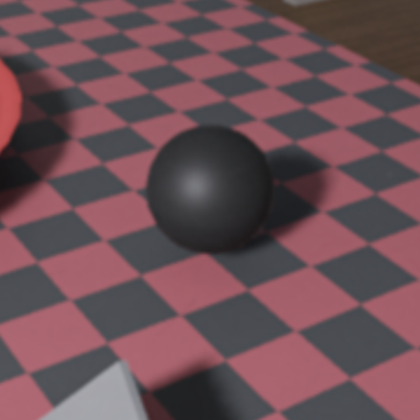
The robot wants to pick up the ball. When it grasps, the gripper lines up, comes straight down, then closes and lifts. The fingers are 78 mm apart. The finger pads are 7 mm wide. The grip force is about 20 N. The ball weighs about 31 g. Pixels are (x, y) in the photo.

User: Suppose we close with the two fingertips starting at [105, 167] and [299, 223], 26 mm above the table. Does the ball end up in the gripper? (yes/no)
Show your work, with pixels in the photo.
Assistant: Way in: clear.
The fingers overlap it by 19 mm from their tips.
Width at the pads: 43 mm
Once gripped, the pads press on it about 20° from head-on.
Weight: about 31 g
Center of mass: [210, 189], 9 mm horizontally from the middle of where it's gripped
The pads can hold that.
Answer: yes
